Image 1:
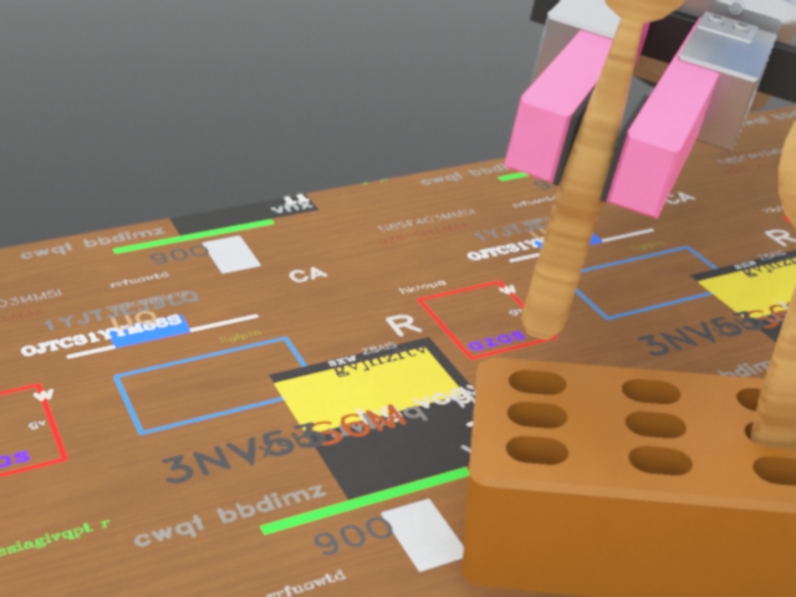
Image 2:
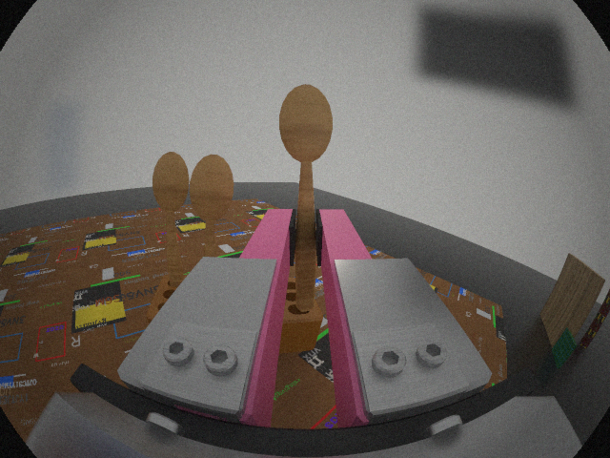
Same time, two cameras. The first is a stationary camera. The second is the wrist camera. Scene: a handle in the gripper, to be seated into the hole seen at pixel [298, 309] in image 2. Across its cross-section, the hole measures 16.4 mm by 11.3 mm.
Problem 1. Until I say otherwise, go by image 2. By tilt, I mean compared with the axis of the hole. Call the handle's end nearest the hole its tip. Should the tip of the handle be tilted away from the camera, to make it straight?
No
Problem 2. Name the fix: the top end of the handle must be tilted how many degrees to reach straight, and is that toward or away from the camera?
2 degrees away from the camera
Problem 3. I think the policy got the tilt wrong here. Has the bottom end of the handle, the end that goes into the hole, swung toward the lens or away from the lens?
away
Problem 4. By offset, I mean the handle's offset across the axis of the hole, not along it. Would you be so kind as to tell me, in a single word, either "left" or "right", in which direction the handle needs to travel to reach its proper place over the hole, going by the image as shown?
left
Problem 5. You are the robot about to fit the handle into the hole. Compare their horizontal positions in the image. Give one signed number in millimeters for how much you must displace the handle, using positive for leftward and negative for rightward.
+4.5 mm
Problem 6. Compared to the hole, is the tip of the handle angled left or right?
Right.
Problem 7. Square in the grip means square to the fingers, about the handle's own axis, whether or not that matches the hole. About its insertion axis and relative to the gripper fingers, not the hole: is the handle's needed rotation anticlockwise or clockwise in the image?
clockwise
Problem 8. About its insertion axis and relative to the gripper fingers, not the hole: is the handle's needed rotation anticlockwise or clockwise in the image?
clockwise
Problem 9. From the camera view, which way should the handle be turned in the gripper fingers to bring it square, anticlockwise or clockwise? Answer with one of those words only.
clockwise
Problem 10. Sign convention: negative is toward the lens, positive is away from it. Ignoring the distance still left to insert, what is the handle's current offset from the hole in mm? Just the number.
-9.9
